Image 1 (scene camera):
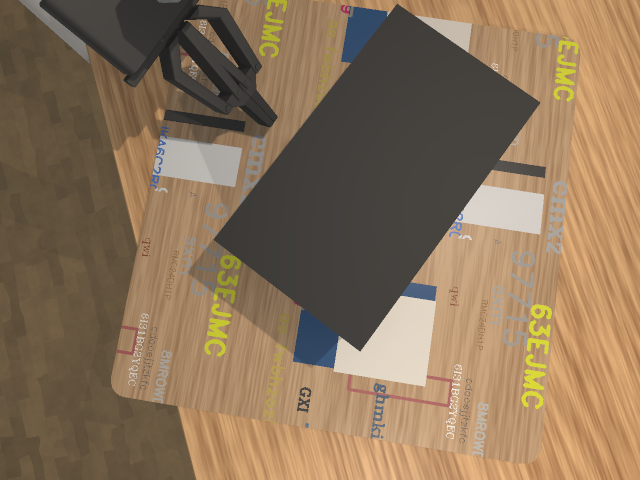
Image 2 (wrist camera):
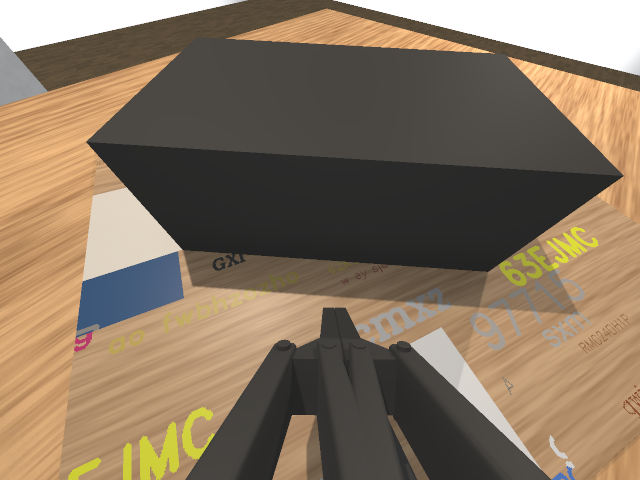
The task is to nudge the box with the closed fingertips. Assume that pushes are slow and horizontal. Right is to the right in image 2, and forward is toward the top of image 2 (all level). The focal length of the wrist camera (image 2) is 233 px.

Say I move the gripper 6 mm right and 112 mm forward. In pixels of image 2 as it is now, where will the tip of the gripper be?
[336, 178]

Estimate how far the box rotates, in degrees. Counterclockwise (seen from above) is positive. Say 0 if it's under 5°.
0
